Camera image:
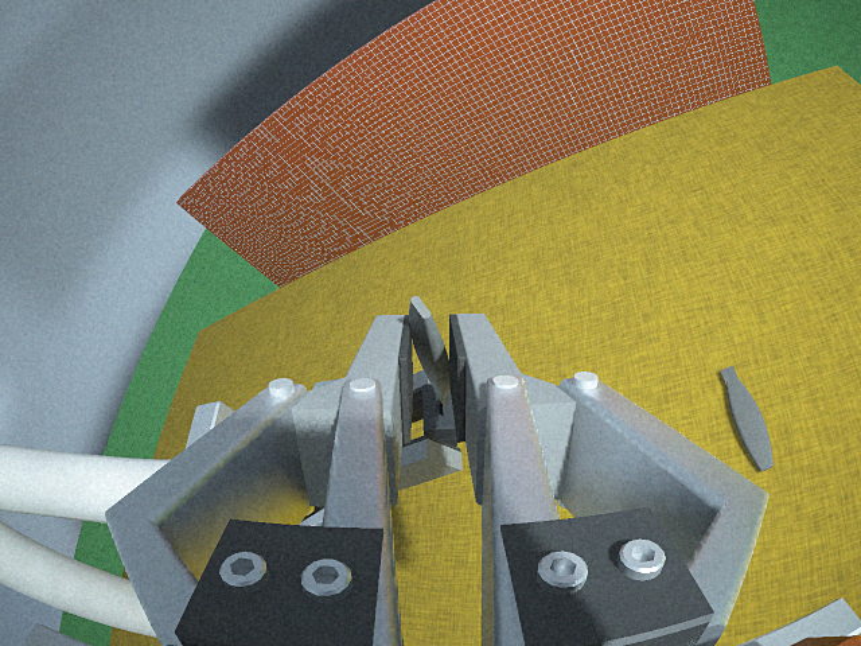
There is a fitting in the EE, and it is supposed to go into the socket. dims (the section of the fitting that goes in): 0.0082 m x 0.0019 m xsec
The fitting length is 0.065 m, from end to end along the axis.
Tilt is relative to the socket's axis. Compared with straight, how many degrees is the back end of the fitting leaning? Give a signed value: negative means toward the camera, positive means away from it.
-10°

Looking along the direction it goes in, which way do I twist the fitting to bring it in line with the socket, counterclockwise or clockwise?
Twist it 30° clockwise.

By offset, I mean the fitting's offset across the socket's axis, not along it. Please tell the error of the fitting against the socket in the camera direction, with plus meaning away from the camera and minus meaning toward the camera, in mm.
-6.9 mm

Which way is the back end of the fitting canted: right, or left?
It's canted left.

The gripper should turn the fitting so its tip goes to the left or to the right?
So the tip goes to the left.

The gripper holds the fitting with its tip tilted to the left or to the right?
The tip is tilted to the right.
